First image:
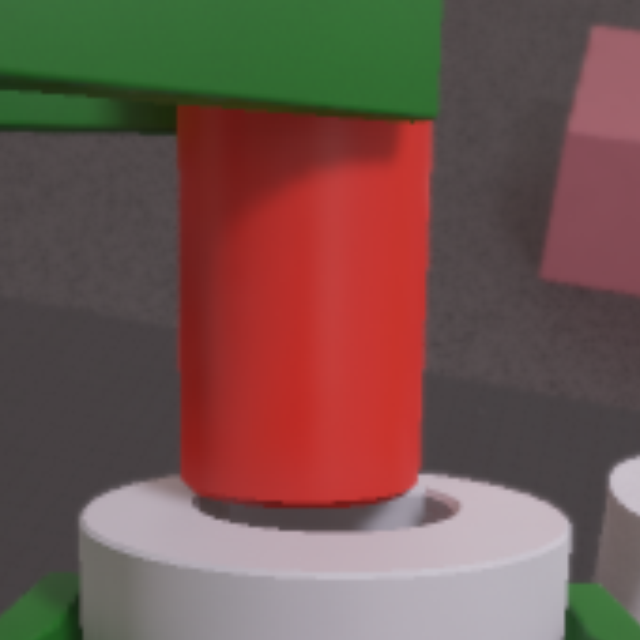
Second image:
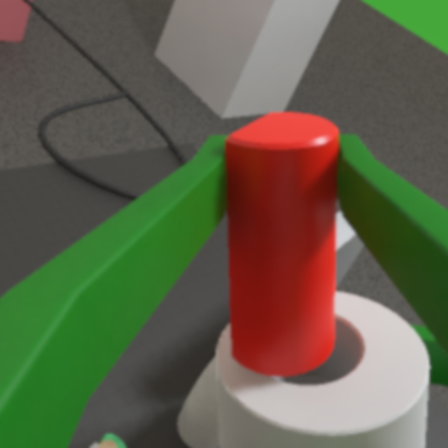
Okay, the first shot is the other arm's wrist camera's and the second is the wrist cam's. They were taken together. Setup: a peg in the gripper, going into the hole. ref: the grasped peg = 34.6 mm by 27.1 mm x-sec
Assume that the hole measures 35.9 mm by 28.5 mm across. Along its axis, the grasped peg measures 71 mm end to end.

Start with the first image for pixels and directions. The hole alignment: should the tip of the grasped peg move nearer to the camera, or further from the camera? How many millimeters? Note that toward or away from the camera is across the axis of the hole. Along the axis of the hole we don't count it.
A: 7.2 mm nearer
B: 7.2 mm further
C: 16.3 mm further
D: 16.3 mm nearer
A
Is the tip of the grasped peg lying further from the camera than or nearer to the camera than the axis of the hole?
Further
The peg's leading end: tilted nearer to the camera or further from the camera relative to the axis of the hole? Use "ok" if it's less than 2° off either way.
ok
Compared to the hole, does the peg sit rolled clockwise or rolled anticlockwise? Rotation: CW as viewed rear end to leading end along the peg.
Anticlockwise
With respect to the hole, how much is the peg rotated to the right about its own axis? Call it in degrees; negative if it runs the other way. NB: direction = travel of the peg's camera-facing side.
4
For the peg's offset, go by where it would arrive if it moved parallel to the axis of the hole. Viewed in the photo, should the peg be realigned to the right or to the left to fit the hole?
Right
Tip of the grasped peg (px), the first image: [299, 485]
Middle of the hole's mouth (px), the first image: [326, 501]
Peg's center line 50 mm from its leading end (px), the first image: [304, 126]
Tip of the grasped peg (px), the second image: [279, 340]
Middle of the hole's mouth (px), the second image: [305, 342]
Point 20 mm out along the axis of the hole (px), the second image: [305, 286]
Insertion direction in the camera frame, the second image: [0.01, 0.98, 0.22]
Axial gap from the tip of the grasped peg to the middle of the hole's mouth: 0.9 mm
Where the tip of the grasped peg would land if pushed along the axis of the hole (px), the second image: [279, 342]
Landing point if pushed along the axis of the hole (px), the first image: [299, 491]
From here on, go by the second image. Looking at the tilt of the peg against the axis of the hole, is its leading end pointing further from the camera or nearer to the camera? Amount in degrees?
0°
